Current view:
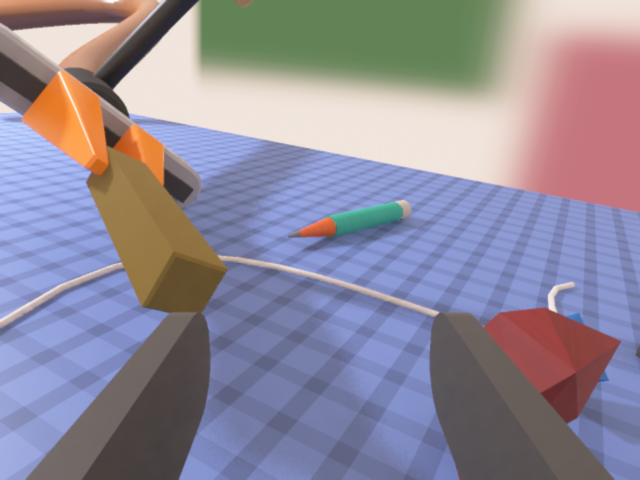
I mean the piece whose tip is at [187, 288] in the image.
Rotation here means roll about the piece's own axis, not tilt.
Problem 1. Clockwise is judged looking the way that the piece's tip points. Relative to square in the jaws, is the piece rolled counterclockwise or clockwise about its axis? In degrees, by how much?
10° clockwise
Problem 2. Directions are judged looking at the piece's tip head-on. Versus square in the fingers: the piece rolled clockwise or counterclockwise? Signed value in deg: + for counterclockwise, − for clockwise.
10
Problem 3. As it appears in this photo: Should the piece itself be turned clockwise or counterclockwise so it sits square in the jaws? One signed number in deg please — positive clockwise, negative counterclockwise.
10
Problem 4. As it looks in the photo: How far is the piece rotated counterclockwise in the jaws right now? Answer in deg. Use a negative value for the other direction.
10
